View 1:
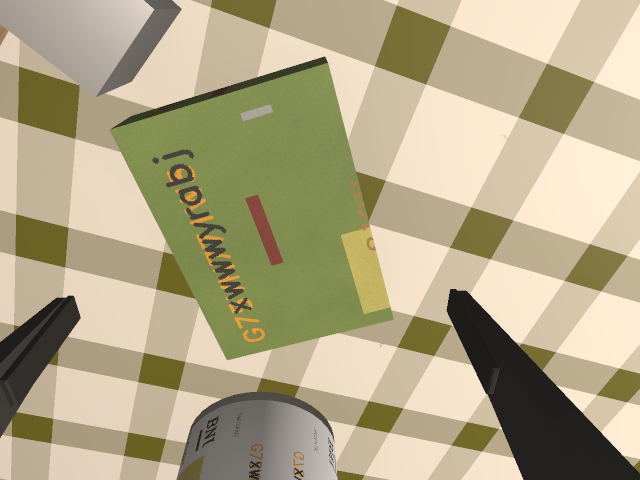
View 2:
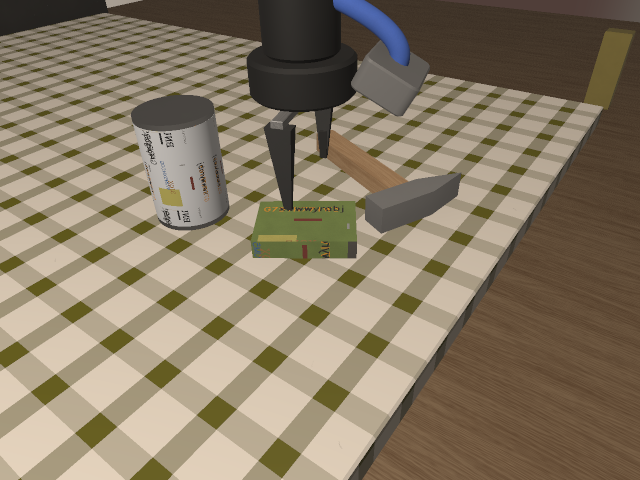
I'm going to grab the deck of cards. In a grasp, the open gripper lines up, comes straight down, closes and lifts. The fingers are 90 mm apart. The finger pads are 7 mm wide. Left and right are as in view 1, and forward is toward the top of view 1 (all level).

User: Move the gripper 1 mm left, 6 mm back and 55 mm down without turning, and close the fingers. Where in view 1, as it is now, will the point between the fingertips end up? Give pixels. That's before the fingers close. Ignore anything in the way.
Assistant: (273, 226)

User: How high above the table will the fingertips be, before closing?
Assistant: 8 mm

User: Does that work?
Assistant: Yes
